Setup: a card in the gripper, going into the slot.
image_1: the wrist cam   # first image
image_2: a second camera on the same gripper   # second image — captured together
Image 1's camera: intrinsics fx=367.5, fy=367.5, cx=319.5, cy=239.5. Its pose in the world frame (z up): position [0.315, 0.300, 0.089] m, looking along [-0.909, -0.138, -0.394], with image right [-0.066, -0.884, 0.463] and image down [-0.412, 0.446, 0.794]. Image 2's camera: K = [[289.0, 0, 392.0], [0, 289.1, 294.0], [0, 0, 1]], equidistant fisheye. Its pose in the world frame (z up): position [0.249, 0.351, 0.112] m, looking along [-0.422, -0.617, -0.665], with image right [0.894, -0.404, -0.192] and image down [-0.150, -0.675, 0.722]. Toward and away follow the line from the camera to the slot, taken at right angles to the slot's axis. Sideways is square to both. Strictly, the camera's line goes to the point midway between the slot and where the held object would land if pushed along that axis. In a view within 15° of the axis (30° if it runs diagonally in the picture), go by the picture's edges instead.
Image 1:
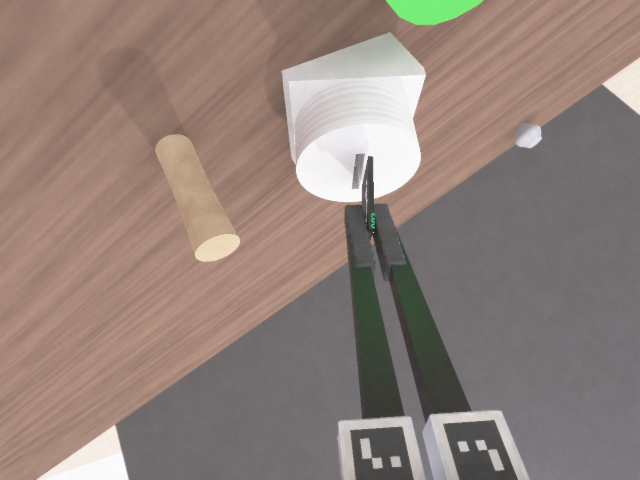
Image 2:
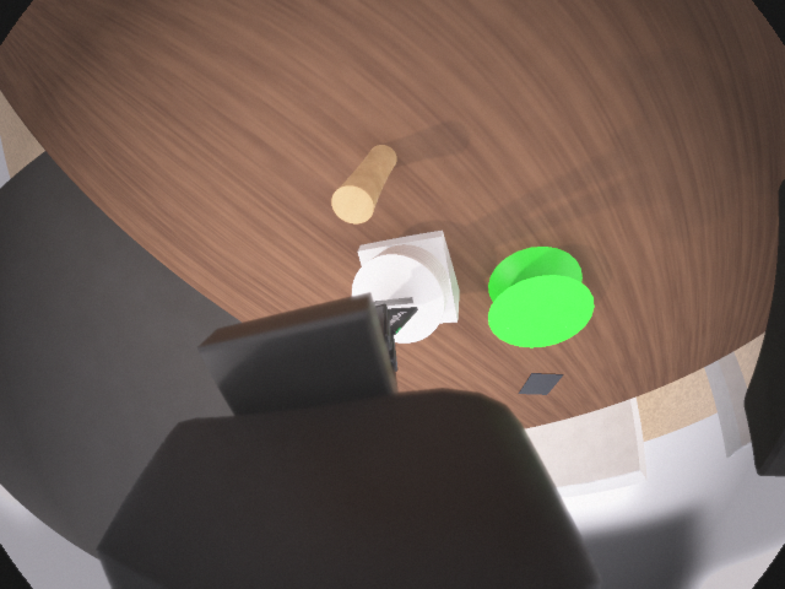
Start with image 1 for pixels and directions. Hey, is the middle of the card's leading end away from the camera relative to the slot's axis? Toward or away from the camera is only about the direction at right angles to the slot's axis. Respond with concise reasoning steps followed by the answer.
Image 1: leading end at (366, 172), slot at (357, 172)
Image 2: leading end at (397, 309), slot at (391, 302)
Let g be the gap along the axis, d the offset away from image 1's camera, and s the offset to the right in image 1
s ≈ 3.9 mm
In image 1 it looks 0.7 mm out along the axis: 0.81 g + 0.59 d - 0.01 s = 0.7
In image 2 it looks 5.0 mm across the axis (right is positive): -0.52 d + 0.85 s = 5.0
Solving: g = 3.3 mm, d = -3.2 mm
=> No
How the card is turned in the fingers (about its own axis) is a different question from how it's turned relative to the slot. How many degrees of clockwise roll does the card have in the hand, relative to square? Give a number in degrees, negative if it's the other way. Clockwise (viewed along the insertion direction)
0
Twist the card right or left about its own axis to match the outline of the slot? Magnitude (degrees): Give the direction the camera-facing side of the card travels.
Left, 1°
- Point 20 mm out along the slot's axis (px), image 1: (362, 211)
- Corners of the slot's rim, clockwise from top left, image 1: (355, 153), (365, 153), (359, 189), (351, 189)
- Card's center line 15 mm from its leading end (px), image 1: (367, 203)
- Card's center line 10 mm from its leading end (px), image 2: (390, 316)
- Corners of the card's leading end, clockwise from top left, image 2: (377, 309), (417, 306), (418, 310), (378, 312)
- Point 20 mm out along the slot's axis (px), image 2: (378, 318)
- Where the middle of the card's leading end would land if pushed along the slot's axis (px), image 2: (398, 307)
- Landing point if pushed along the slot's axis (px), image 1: (366, 166)
